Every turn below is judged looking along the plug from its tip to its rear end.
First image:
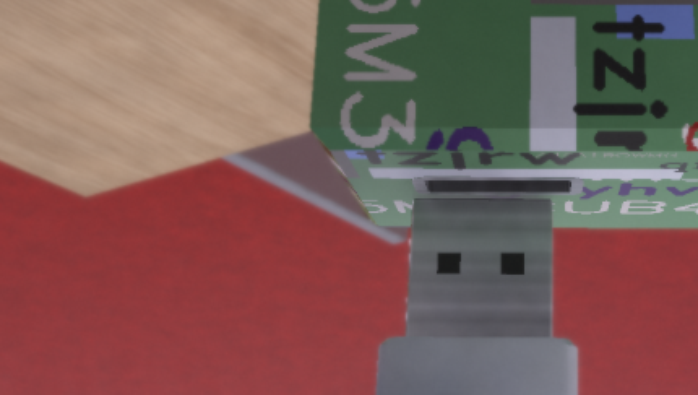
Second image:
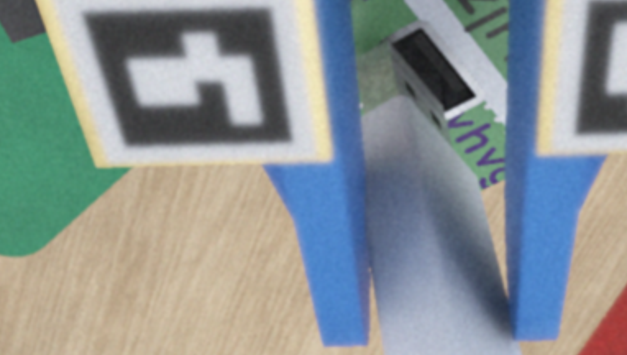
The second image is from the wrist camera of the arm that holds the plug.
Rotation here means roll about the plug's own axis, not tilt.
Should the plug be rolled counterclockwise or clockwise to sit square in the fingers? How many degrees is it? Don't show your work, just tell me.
31 degrees counterclockwise
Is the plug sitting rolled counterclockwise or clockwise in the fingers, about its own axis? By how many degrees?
31 degrees clockwise
